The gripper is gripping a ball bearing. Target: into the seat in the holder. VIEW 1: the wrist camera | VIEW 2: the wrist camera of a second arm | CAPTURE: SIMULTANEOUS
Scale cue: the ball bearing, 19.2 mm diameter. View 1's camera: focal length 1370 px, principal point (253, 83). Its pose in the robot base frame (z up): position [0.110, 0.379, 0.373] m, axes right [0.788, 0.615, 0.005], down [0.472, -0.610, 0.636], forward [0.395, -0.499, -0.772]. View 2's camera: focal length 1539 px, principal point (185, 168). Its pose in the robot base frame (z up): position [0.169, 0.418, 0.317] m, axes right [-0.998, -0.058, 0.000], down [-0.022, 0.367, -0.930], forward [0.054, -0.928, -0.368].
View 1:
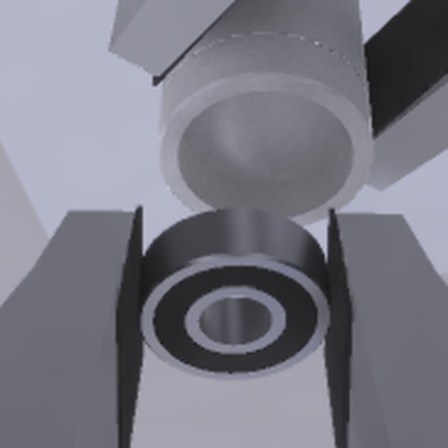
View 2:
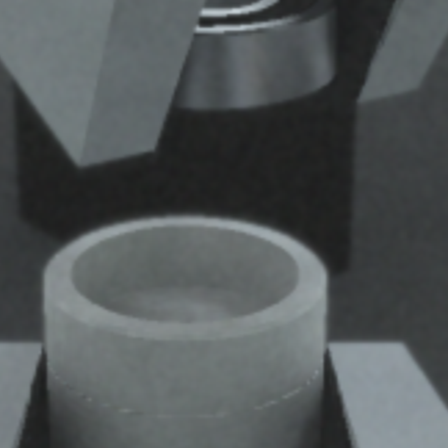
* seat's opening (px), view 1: (265, 158)
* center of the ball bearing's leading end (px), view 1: (233, 274)
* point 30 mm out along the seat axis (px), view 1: (268, 373)
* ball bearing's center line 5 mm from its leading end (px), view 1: (235, 312)
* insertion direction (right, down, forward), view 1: [0.00, -0.64, 0.77]
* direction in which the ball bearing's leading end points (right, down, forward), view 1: [-0.04, -0.64, 0.76]
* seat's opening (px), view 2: (185, 270)
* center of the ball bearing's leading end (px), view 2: (220, 69)
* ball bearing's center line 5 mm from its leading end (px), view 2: (219, 11)
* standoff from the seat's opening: 17.6 mm
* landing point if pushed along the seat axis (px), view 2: (219, 262)
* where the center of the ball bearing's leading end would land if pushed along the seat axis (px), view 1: (235, 156)
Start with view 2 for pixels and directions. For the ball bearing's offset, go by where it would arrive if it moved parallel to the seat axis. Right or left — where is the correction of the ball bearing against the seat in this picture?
Left
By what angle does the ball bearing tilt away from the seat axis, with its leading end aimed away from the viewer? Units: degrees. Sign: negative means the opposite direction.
+1.2
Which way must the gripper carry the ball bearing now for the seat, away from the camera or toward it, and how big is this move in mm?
Toward the camera, 1.8 mm.
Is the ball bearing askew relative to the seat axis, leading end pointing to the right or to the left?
right
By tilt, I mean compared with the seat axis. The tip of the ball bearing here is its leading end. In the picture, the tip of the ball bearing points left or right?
right
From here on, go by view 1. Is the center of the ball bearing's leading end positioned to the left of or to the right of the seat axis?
left
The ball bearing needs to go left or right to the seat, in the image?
Right
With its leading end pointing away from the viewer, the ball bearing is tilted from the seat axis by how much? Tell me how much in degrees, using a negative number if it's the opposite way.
-0.3
